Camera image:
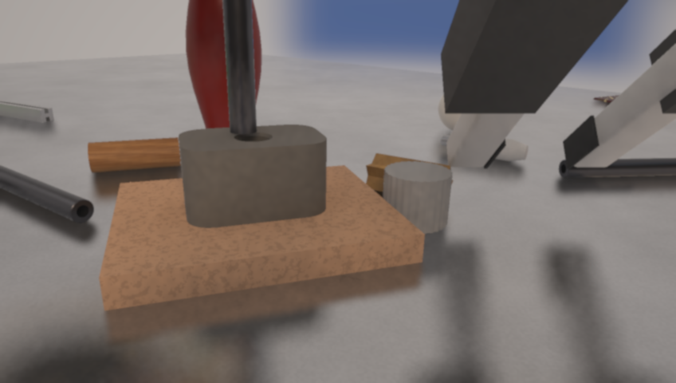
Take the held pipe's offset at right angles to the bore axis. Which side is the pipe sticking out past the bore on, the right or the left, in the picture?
left
